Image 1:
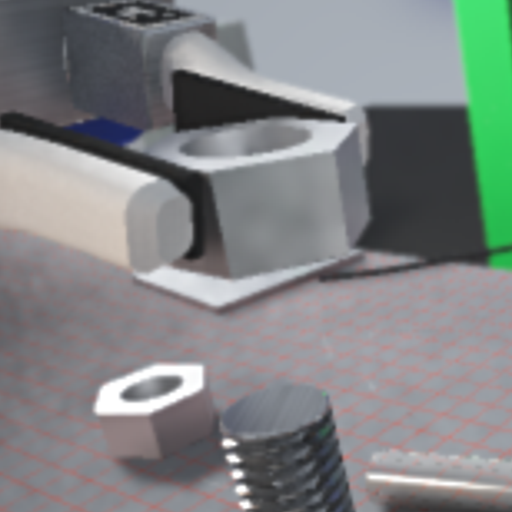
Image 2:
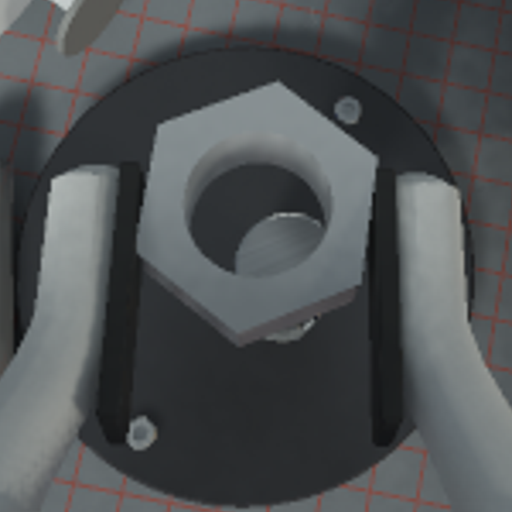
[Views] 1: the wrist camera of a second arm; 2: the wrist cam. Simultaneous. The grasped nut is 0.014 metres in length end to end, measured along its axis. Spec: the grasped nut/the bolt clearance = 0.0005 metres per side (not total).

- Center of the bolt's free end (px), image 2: [288, 265]
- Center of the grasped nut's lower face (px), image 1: [266, 241]
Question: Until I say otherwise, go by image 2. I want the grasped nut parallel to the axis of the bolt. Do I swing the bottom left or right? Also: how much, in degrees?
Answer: 0°
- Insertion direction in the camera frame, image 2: [-0.08, 0.24, 0.97]
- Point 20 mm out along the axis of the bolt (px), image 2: [293, 245]
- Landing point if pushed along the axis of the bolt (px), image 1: [302, 394]
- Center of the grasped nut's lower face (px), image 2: [258, 228]
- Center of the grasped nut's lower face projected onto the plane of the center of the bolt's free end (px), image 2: [257, 253]
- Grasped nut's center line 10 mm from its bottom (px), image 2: [258, 210]
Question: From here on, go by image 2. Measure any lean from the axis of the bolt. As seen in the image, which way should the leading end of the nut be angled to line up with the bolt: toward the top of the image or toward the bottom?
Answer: top
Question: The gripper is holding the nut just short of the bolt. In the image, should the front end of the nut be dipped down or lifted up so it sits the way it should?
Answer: up
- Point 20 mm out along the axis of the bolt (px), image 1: [240, 275]
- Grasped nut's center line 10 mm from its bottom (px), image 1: [252, 168]
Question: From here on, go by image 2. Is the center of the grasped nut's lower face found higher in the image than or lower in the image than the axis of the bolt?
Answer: Higher
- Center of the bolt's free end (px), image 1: [274, 407]
